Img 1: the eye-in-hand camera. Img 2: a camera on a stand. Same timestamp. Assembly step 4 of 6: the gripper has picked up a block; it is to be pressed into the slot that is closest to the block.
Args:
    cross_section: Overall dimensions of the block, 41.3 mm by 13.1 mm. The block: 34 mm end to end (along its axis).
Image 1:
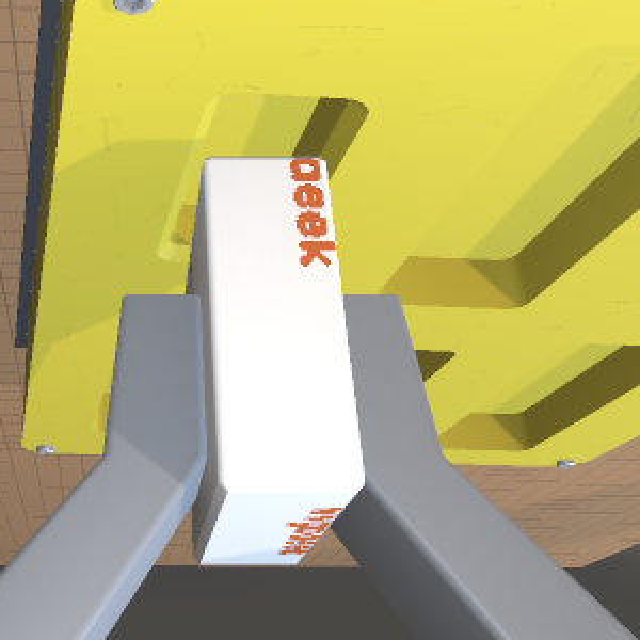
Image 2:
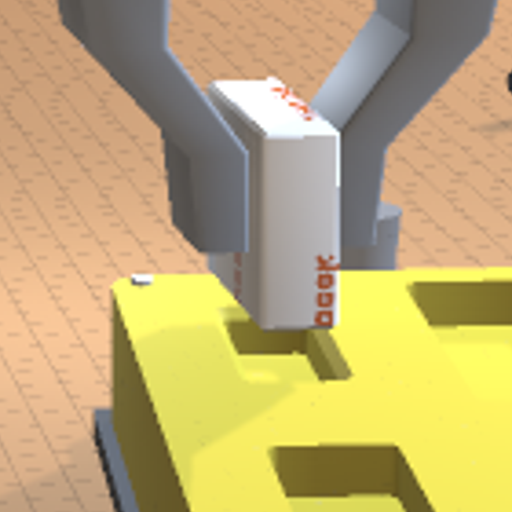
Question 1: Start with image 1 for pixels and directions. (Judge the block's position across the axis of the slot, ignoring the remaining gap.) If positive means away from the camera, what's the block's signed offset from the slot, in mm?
-3 mm

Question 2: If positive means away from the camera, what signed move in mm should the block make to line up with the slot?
+3 mm

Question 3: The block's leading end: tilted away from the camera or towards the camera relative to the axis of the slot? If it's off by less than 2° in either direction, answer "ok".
ok

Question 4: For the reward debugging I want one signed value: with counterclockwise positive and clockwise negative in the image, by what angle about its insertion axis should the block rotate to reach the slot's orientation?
-6°

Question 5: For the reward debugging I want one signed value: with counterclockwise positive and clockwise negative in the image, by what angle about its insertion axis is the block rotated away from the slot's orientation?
6°

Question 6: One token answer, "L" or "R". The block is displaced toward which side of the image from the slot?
L
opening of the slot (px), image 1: (249, 191)
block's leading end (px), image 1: (245, 234)
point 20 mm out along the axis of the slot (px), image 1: (261, 345)
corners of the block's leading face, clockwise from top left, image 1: (209, 156), (317, 156), (273, 294), (189, 294)
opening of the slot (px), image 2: (280, 342)
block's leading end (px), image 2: (269, 298)
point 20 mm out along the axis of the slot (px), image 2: (281, 228)
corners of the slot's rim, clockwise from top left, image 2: (221, 309), (305, 307), (342, 377), (253, 379)
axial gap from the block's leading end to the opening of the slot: 7 mm
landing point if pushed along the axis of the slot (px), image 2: (269, 338)
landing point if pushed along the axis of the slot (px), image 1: (241, 182)

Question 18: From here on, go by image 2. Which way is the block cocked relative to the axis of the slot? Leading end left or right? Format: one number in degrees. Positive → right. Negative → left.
0
